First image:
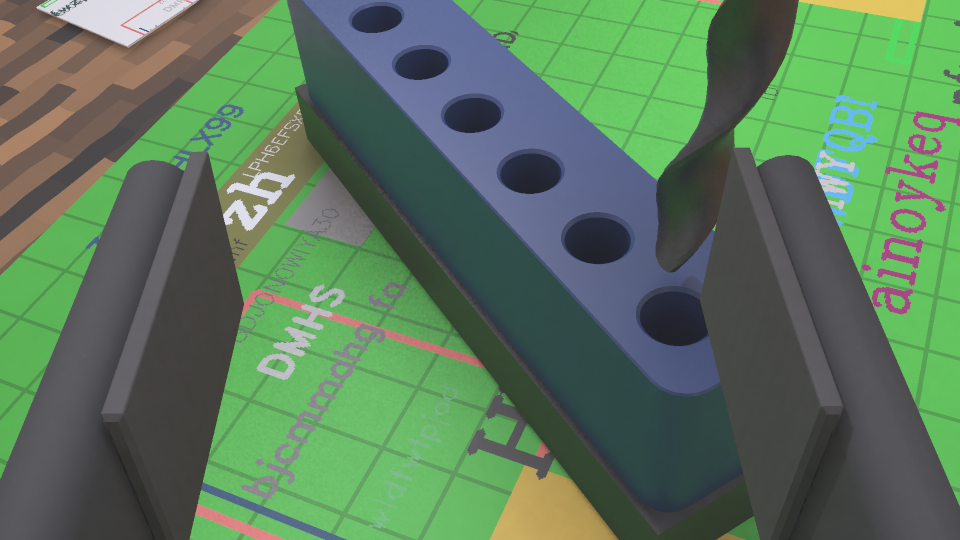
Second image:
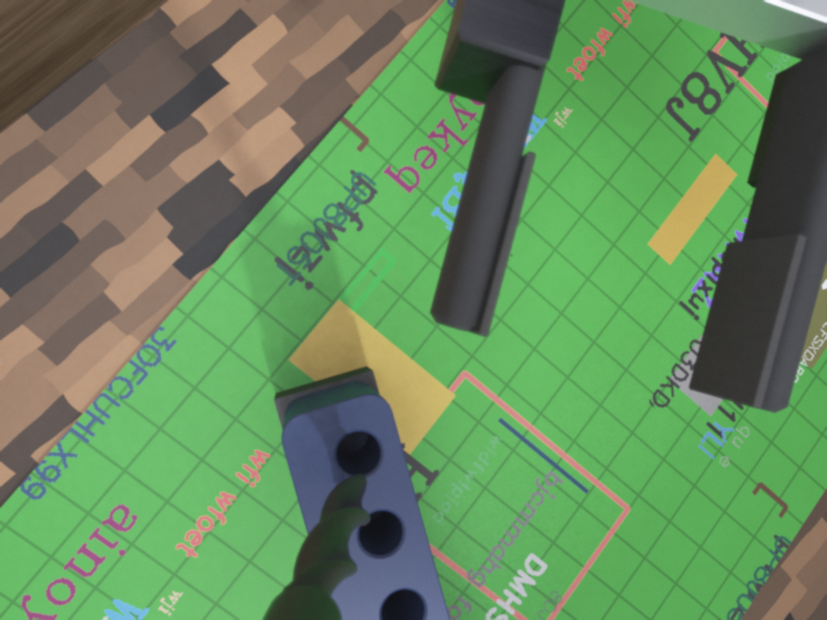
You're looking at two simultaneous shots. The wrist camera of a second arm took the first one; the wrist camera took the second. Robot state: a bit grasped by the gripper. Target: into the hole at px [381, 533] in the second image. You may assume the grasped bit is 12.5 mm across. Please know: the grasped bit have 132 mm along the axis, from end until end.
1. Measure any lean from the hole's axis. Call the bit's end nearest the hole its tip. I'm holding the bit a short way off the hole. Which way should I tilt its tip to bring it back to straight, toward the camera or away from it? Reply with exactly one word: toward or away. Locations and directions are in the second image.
toward
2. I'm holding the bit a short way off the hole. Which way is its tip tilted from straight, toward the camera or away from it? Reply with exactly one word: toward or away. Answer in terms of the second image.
away
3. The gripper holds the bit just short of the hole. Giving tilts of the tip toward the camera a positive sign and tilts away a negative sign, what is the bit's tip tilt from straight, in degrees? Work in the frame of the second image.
-4.2°
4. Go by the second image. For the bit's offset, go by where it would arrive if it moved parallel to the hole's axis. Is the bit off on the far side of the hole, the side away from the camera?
No
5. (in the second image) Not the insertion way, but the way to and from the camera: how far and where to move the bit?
16.4 mm farther from the camera
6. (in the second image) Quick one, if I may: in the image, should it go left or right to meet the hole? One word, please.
right
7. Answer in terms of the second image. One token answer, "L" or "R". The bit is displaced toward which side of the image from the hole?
L
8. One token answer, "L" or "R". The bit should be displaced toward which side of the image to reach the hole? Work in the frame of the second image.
R
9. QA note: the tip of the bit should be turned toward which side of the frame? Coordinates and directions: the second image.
Left
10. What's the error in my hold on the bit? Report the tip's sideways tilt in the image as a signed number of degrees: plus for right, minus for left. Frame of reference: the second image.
10.6°
